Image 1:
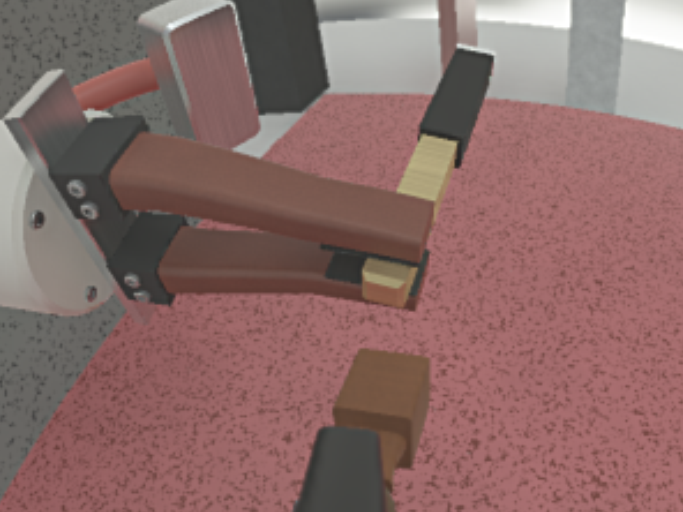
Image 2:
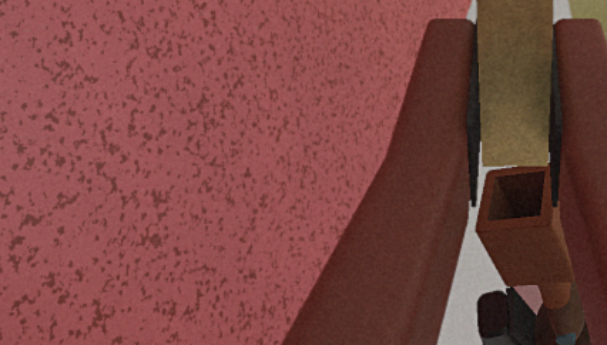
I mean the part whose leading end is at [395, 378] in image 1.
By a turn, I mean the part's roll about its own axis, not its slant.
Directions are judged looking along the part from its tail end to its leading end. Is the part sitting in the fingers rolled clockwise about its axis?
no

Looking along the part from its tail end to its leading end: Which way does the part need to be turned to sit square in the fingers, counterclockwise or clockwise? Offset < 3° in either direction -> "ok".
clockwise

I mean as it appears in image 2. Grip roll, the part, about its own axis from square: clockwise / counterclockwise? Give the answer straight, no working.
clockwise

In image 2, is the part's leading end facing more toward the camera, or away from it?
toward

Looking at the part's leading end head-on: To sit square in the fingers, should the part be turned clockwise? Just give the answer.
no
